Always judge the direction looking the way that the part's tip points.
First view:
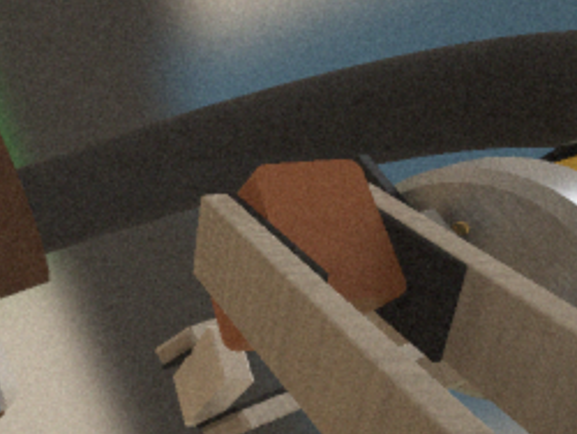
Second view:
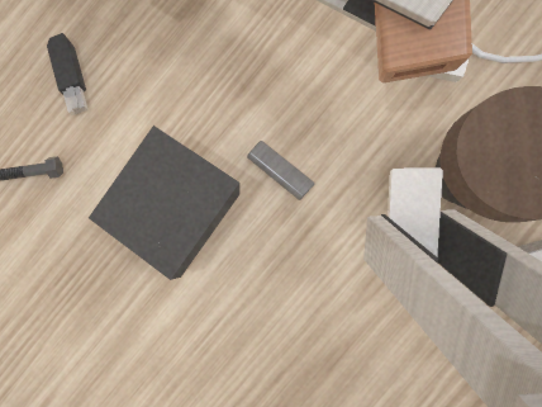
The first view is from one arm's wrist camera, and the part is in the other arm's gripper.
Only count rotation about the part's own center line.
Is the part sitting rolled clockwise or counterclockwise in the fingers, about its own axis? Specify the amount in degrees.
19° counterclockwise
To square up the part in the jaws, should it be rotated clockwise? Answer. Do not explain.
yes
